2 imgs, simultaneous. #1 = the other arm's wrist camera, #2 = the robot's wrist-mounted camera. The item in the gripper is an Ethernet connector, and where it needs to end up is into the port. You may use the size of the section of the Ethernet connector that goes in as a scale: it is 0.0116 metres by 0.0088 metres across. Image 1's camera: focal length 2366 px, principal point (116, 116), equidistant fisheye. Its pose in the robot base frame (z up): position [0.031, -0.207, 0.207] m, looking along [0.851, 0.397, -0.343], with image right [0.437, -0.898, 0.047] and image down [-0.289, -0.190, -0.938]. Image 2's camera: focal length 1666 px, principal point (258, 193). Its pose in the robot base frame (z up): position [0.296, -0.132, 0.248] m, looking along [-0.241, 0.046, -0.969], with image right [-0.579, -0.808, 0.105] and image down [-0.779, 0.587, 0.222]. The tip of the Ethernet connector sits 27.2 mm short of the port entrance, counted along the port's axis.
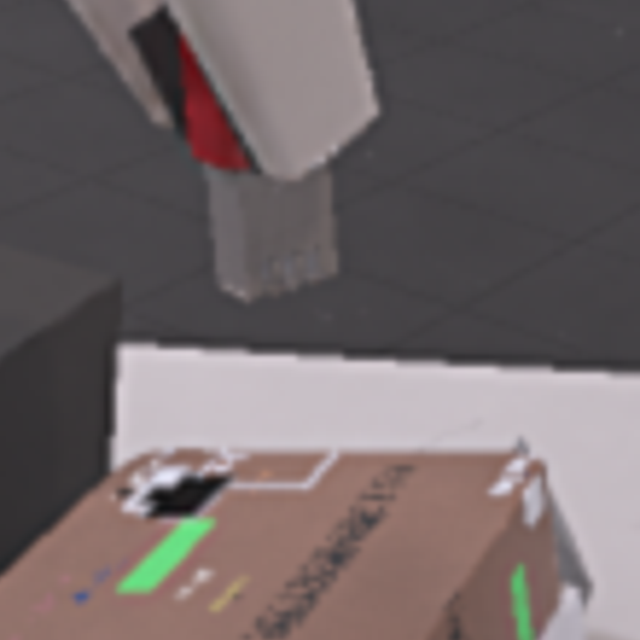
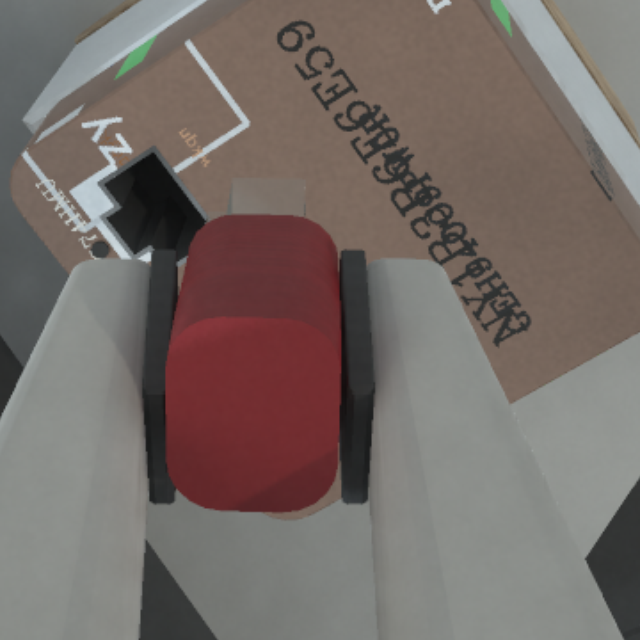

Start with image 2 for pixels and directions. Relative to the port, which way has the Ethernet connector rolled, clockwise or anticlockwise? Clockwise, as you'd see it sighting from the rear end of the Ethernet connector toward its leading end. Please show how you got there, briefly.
Across its leading end, its midline runs from (220, 236) to (316, 239)
Matched to the port, that would run from (229, 263) to (307, 212)
So it's rolled about 36° clockwise
Answer: clockwise

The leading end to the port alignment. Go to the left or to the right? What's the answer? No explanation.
left

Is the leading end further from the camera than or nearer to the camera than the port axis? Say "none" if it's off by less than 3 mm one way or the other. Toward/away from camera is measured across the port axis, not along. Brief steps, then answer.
Image 2: leading end at (268, 237), port at (160, 210)
Image 1: leading end at (277, 280), port at (188, 496)
Let g be the gap along the axis, d the offset away from image 2's camera, and s the offset to the right in image 2
s ≈ 11.0 mm
In image 2 it looks -1.5 mm out along the axis: 0.4 g + 0.91 d - 0.07 s = -1.5
In image 1 it looks 21.5 mm out along the axis: 0.92 g - 0.05 d - 0.38 s = 21.5
Solving: g = 27.2 mm, d = -12.8 mm
Answer: nearer

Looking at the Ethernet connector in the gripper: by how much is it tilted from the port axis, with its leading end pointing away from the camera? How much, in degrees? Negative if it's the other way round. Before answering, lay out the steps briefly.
If it were straight, the Ethernet connector would be seen about 24° from end-on
It's seen about 20° from end-on
Its rear end leans 24 - 20 = 4° nearer to the camera, so its leading end points further from the camera
Answer: 4

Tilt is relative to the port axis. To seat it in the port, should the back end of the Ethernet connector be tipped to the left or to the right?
left

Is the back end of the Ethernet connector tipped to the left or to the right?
right
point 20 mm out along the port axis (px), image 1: (158, 338)
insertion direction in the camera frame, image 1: [0.18, 0.96, 0.23]
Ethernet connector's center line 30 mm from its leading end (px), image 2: (256, 374)
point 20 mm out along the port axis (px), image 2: (129, 286)
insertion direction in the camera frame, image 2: [0.10, -0.36, 0.93]
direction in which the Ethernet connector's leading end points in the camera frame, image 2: [0.04, -0.31, 0.95]
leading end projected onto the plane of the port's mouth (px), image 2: (292, 139)
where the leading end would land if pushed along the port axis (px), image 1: (315, 503)
